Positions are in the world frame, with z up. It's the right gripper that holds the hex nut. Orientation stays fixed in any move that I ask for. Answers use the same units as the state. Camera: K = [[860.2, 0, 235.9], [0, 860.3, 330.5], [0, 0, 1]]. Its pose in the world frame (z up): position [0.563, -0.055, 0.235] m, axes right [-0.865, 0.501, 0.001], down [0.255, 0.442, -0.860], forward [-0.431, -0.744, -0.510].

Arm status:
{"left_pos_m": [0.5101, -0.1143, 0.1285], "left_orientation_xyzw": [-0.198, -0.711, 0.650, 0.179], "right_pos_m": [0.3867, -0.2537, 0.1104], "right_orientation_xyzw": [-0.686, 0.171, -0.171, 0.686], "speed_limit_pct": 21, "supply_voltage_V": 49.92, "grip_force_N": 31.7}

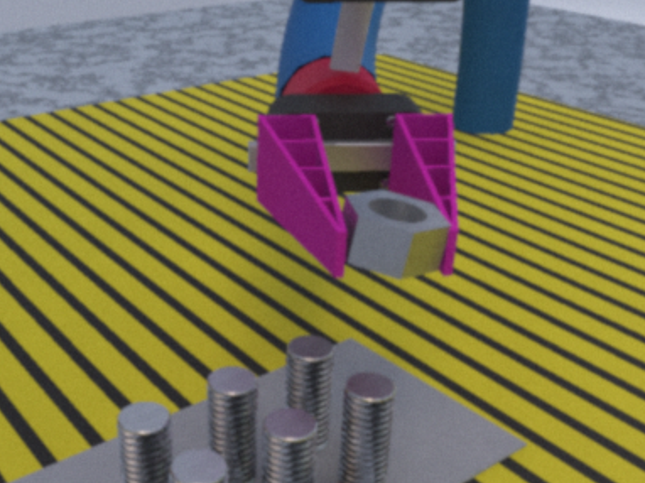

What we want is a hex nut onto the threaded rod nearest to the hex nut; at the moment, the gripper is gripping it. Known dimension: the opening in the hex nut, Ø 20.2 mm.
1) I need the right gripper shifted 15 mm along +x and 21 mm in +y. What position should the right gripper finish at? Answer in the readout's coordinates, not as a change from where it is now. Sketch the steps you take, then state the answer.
Now at [0.3867, -0.2537, 0.1104]
Move by [0.0150, 0.0210, 0.0000]
x: 0.3867 + 0.0150 = 0.4017
y: -0.2537 + 0.0210 = -0.2327
z: 0.1104 + 0.0000 = 0.1104
Answer: [0.4017, -0.2327, 0.1104]
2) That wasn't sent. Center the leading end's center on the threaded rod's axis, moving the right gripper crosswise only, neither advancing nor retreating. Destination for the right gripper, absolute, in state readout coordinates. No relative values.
[0.3869, -0.2548, 0.1104]
